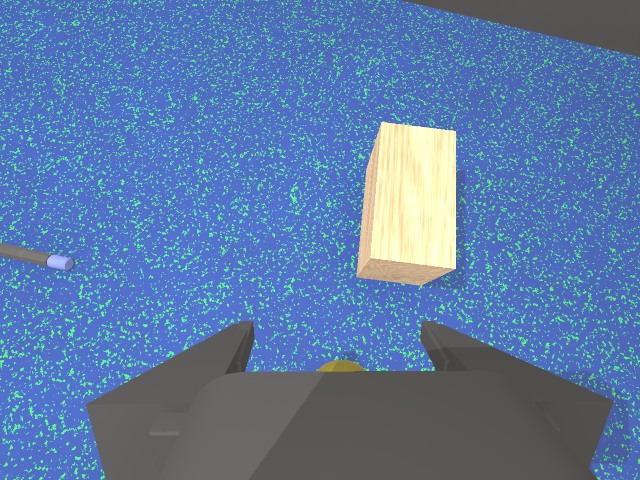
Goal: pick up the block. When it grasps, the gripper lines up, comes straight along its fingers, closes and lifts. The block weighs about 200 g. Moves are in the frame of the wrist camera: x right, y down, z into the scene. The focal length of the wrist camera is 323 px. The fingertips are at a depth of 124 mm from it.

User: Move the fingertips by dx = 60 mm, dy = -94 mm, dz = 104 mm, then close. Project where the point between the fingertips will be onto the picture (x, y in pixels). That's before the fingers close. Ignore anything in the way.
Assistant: (413, 156)

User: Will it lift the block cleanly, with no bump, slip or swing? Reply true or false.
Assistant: true

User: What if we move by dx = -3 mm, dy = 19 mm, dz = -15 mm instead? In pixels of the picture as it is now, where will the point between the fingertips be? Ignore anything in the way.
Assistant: (331, 398)

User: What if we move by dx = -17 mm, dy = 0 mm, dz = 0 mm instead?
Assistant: (293, 330)

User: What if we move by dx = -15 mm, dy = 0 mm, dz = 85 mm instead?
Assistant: (308, 293)

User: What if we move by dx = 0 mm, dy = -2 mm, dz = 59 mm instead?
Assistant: (332, 297)
